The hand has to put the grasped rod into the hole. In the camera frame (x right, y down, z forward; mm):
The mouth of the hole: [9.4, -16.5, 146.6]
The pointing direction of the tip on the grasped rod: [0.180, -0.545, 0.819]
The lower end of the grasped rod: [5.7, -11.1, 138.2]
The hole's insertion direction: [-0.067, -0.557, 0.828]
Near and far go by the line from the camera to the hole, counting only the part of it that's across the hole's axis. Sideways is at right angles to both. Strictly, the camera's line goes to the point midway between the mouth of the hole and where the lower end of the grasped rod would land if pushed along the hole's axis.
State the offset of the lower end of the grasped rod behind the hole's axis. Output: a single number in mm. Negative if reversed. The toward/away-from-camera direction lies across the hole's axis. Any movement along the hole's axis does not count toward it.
-1.1
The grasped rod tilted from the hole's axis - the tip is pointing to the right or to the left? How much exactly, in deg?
14 degrees right
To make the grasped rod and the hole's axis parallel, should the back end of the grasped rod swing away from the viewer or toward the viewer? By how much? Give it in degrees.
4 degrees away
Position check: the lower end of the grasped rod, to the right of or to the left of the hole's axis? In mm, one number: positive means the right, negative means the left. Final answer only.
-4.2
